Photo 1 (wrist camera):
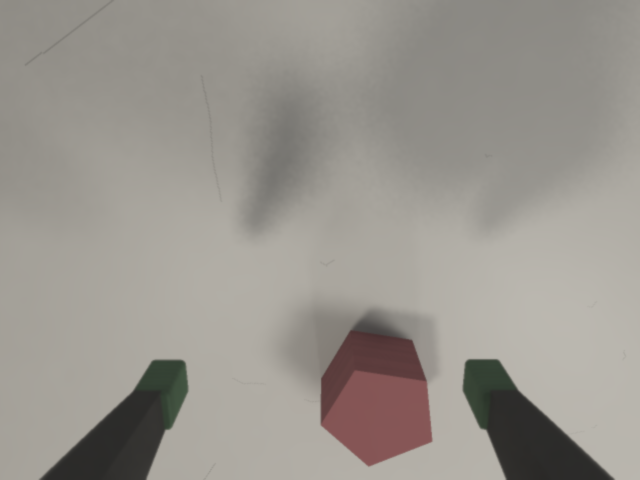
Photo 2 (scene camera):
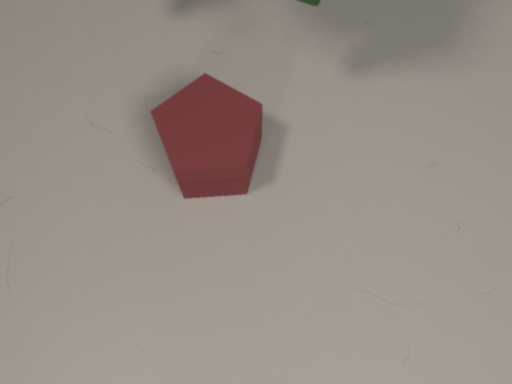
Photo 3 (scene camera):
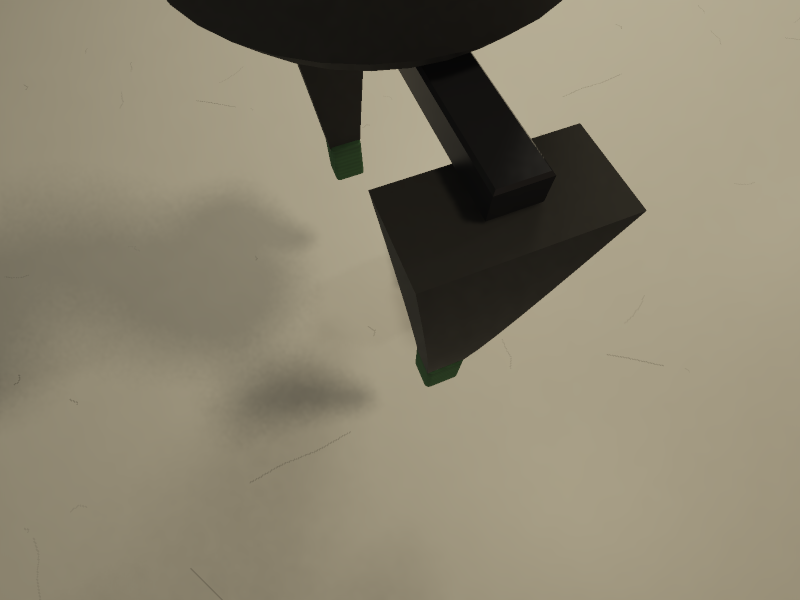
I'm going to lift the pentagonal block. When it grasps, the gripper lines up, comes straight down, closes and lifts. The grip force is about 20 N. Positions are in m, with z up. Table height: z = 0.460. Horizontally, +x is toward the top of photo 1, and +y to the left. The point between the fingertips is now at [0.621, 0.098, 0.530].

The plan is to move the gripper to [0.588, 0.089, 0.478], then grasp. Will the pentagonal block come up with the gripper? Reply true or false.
true

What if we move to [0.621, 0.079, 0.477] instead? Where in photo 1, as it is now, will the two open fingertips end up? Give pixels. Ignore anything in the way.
[269, 299] and [472, 299]

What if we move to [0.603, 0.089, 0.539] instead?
[213, 449] and [495, 449]

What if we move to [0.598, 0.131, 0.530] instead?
[86, 440] and [348, 440]

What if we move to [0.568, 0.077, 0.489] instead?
[276, 432] and [474, 431]

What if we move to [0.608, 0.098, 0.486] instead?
[221, 340] and [428, 339]

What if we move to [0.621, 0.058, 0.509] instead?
[324, 340] and [565, 339]

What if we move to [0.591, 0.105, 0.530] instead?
[173, 460] and [431, 460]
